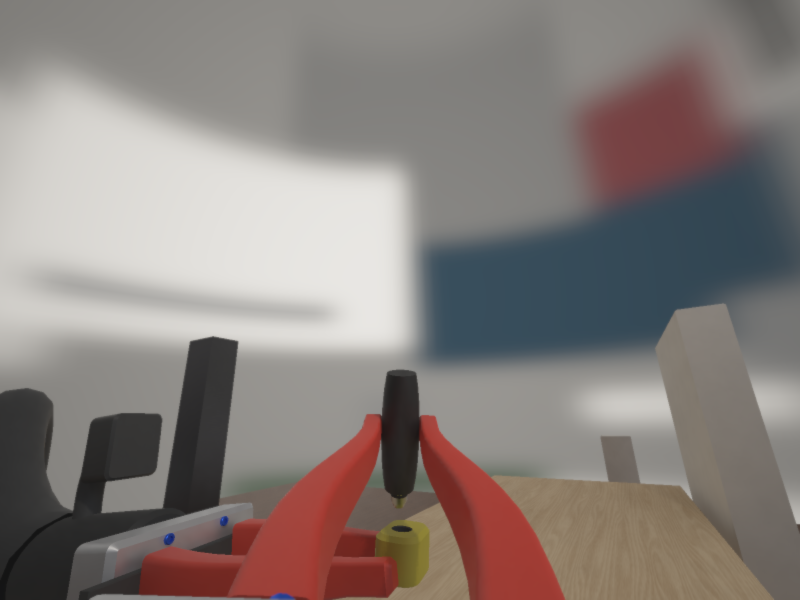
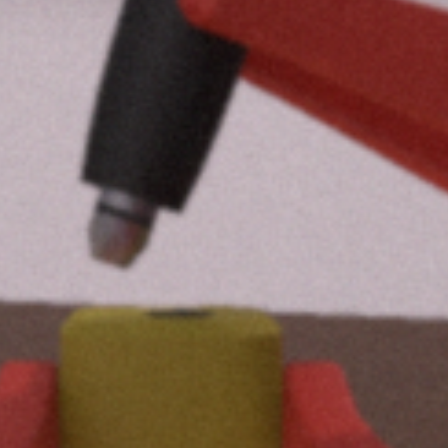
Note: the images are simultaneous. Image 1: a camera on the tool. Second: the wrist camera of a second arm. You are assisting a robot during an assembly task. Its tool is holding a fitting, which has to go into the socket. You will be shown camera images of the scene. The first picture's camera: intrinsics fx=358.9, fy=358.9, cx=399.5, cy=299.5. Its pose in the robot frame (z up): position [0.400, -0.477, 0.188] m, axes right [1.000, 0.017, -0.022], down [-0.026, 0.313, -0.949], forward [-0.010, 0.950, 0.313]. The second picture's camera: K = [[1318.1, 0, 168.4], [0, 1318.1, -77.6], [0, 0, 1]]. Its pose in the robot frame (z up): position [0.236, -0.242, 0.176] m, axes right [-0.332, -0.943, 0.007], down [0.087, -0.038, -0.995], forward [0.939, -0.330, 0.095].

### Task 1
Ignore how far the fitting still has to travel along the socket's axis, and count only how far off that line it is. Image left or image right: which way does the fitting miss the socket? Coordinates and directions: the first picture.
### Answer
Image left
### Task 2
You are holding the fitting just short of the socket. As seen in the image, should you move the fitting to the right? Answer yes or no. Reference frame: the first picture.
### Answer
Yes
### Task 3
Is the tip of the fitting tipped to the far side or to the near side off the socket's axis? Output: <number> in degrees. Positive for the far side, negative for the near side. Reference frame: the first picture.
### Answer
+19
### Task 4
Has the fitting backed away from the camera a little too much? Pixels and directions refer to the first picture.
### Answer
Yes
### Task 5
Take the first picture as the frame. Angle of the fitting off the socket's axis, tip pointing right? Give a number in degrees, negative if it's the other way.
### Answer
+1
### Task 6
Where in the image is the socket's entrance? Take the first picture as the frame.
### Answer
[401, 528]
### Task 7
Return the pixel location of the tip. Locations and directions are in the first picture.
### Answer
[398, 505]
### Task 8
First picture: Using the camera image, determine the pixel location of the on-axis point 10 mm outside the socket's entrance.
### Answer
[403, 502]
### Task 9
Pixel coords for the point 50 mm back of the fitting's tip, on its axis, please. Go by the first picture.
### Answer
[401, 398]
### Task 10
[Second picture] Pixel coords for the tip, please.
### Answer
[108, 264]
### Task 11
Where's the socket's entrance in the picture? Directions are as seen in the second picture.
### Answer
[180, 313]
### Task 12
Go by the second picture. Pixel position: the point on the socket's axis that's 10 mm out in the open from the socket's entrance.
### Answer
[179, 232]
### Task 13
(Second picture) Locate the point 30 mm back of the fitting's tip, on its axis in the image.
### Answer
[182, 36]
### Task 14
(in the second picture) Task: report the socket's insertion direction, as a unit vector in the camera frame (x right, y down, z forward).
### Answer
[0.00, 0.99, -0.17]
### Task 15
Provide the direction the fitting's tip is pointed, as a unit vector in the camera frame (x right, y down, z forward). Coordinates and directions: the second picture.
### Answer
[-0.31, 0.92, -0.24]
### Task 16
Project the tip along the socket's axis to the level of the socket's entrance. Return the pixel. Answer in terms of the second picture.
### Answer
[108, 319]
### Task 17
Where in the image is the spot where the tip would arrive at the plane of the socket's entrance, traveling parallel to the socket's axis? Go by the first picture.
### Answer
[398, 521]
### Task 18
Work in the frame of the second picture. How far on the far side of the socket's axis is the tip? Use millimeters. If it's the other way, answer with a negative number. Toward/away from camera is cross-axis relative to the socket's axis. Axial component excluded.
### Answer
-5.0
